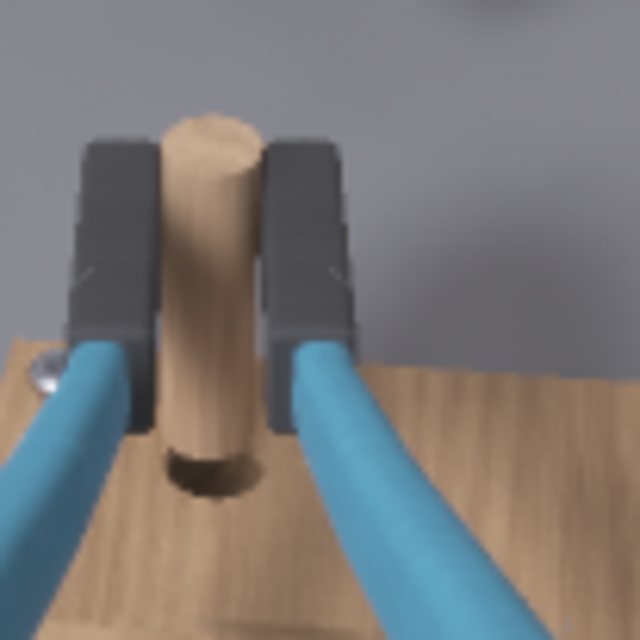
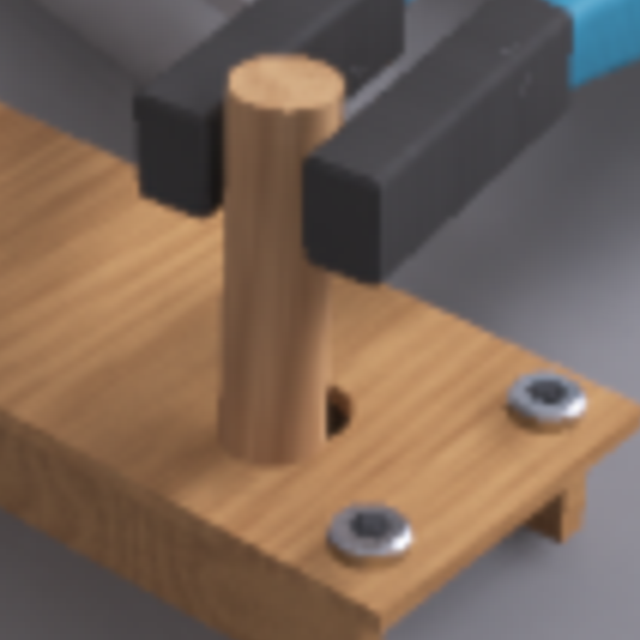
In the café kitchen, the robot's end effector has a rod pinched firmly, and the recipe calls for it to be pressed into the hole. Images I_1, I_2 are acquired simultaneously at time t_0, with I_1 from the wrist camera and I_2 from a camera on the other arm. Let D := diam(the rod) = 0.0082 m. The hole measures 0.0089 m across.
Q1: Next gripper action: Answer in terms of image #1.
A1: Tilt the rod's rear end 3° farther from the camera, pivoting on its tip. Shift the rod 0.7 mm right and 4.3 mm closer to the camera. Then slide it straight in.
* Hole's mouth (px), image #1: (215, 463)
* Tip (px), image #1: (207, 426)
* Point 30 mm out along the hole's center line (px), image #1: (217, 171)
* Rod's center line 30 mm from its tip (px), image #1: (212, 149)
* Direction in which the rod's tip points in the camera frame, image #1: [-0.01, 0.86, 0.50]
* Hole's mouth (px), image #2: (296, 409)
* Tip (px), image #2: (271, 436)
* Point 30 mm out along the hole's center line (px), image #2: (301, 73)
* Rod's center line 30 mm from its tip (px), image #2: (285, 87)
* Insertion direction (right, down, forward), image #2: [0.00, 0.82, 0.57]
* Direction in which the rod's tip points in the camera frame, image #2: [-0.02, 0.85, 0.53]
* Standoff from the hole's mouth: 0.4 mm
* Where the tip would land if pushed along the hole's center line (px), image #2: (271, 440)
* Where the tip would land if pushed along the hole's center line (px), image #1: (207, 429)
